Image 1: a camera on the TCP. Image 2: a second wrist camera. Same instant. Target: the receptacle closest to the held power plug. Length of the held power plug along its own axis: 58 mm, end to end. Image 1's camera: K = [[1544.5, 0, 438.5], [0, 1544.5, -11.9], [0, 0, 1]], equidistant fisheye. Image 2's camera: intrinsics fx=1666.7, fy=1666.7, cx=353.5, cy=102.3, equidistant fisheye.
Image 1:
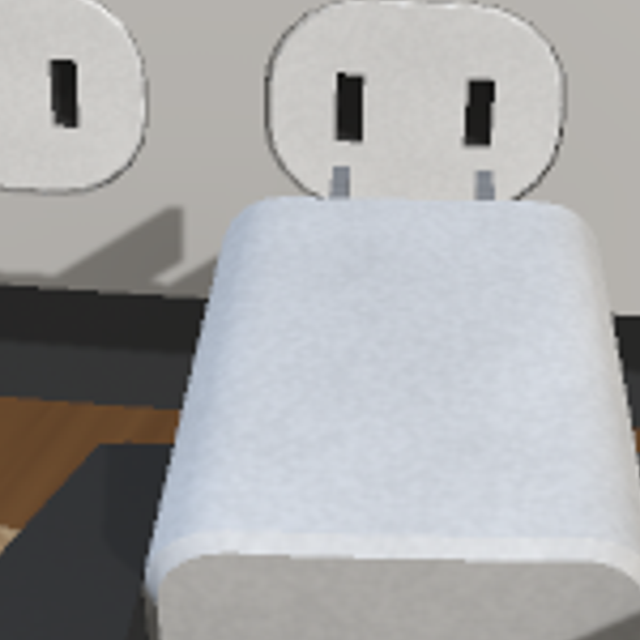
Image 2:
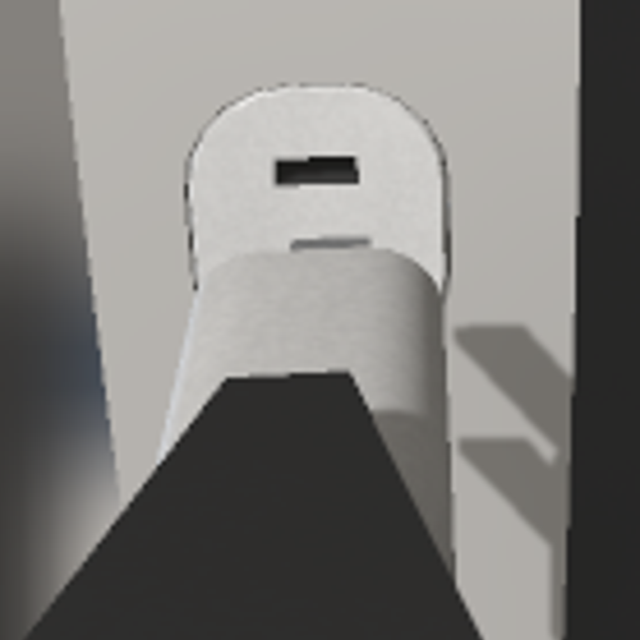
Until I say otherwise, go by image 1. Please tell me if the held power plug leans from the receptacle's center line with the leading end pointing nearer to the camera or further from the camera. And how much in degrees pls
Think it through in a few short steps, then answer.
Leading end at (412, 197)
50 mm back along its center line: (403, 574)
If it were straight, that would be at (408, 596)
The difference has a component of 22.0 px nearer to the camera
At about 11.04 px/mm, that's 22.0 / 11.04 = 2.0 mm
Its back end leans asin(2.0 / 50) = 2° that way, so its leading end points further from the camera
Answer: 2° further
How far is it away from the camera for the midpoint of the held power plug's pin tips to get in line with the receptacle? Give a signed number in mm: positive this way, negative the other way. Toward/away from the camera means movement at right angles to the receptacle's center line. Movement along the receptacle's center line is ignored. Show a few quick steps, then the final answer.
Image 1: leading end at (412, 197), receptacle at (414, 111)
Image 2: leading end at (337, 311), receptacle at (319, 234)
Let g be the gap along the axis, d the offset away from image 1's camera, and s the offset to the right in image 1
s ≈ -0.1 mm
In image 1 it looks 7.8 mm out along the axis: 0.46 g + 0.89 d = 7.8
In image 2 it looks 1.6 mm across the axis (right is positive): 0.99 d - 0.1 s = 1.6
Solving: g = 13.8 mm, d = 1.6 mm
Answer: -1.6
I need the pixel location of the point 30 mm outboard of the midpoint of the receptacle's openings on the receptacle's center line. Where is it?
(412, 282)
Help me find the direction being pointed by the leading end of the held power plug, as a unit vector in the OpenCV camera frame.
[0.00, -0.35, 0.94]
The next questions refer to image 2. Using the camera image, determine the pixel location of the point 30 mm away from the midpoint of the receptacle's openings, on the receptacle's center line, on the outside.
(315, 419)
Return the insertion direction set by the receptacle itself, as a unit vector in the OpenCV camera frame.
[-0.01, -0.39, 0.92]
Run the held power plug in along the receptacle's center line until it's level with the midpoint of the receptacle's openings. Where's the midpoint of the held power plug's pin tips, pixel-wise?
(337, 234)
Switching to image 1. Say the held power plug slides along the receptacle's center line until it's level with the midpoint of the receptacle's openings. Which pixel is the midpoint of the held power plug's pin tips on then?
(413, 125)
